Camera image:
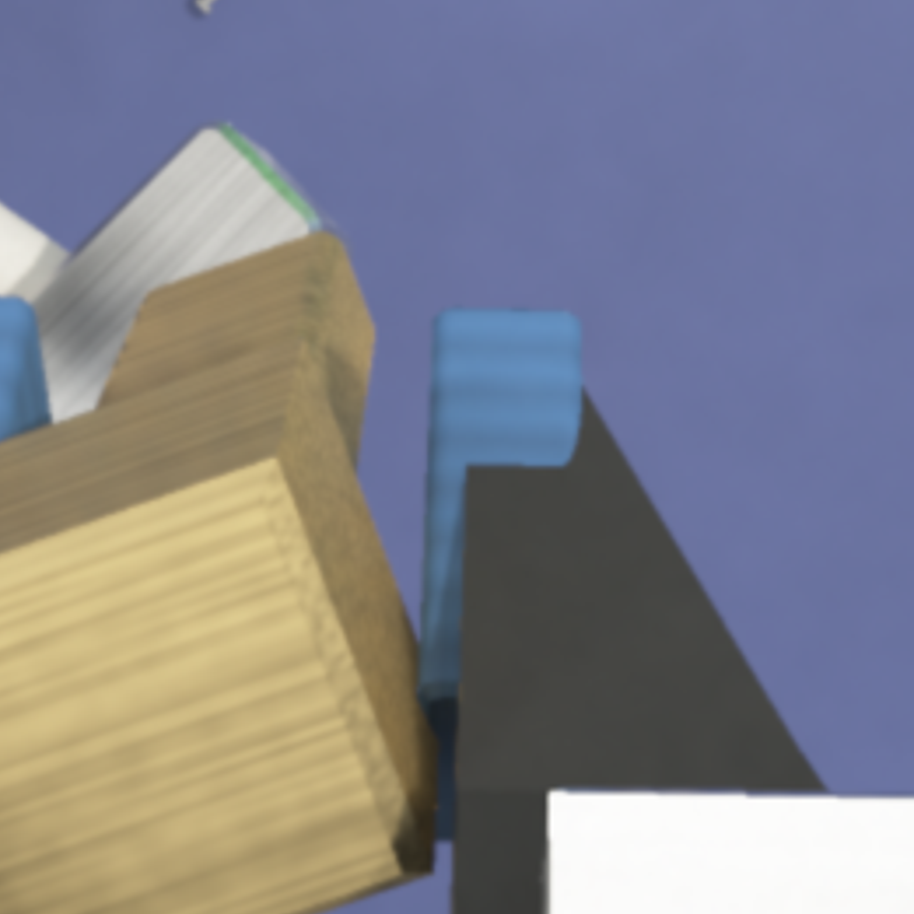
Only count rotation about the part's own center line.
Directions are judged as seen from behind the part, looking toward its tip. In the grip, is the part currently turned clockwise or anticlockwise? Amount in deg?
21.5° anticlockwise
